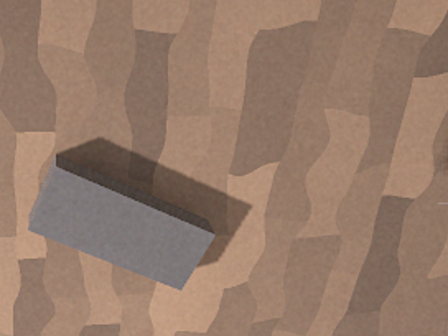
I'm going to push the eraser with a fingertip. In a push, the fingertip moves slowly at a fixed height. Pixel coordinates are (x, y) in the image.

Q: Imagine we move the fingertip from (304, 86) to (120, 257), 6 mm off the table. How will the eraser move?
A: It slides, and turns clockwise by about 55° (seen from above).
